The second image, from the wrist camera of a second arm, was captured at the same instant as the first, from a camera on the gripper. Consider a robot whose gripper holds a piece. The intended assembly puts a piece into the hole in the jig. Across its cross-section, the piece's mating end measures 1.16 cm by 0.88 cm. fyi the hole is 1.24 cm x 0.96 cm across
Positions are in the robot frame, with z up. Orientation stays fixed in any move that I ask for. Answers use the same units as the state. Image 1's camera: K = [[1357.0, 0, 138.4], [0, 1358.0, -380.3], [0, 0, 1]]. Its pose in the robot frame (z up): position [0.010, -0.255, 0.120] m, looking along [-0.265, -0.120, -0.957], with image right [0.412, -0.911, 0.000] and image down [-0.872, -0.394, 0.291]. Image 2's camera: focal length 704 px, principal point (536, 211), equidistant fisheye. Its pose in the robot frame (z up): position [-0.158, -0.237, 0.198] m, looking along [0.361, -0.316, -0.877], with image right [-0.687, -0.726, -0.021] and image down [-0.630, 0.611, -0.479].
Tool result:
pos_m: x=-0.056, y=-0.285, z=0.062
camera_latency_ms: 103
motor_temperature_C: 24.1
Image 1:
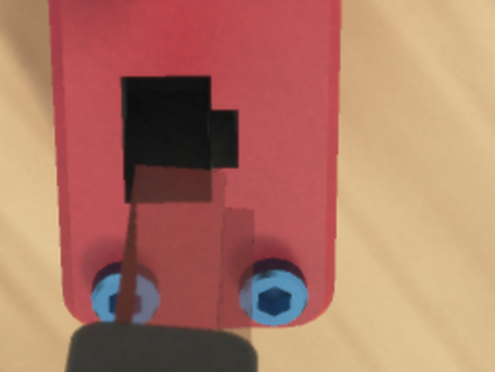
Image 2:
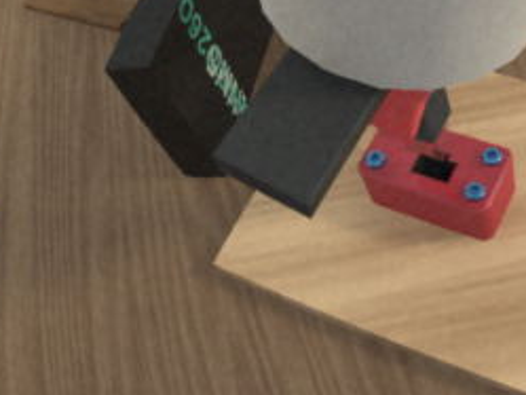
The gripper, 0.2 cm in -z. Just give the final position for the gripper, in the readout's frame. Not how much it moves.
x=-0.056, y=-0.285, z=0.060
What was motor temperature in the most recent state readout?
24.1 C
